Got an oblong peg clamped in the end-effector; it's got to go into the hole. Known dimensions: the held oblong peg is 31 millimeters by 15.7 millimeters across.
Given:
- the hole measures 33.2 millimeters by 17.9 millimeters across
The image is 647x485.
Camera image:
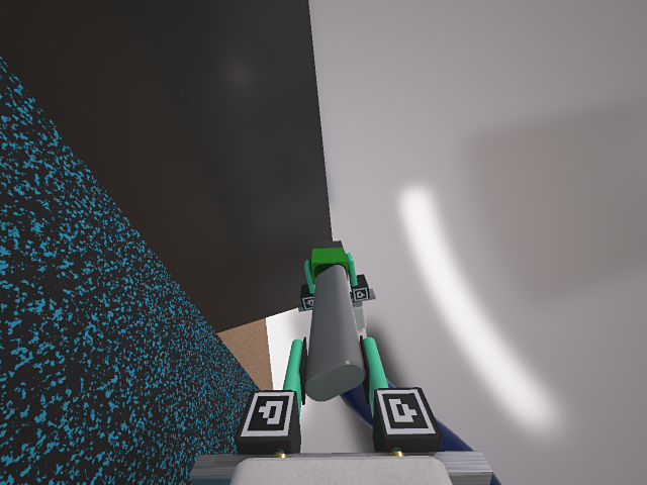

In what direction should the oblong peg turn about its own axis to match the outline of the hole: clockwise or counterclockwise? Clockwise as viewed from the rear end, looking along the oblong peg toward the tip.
clockwise

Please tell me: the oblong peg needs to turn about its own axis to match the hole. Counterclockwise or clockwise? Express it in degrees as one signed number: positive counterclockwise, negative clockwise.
-31

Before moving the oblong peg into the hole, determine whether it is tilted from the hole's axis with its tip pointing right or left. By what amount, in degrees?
2 degrees right

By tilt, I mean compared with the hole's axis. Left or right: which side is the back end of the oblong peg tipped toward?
Left

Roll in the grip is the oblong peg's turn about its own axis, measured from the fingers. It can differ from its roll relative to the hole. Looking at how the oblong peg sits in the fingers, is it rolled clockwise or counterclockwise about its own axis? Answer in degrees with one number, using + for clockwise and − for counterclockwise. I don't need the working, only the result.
-31
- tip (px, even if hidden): (330,276)
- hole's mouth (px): (330,272)
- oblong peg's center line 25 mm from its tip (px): (330,288)
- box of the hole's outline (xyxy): [313, 263, 346, 280]
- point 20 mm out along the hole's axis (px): (331,281)
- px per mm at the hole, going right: 1.0
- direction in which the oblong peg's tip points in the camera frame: [0.01, -0.28, 0.96]
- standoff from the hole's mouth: 7 mm
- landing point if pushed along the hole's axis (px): (330,273)
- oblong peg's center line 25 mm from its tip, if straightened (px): (331,288)
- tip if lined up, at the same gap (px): (330,275)
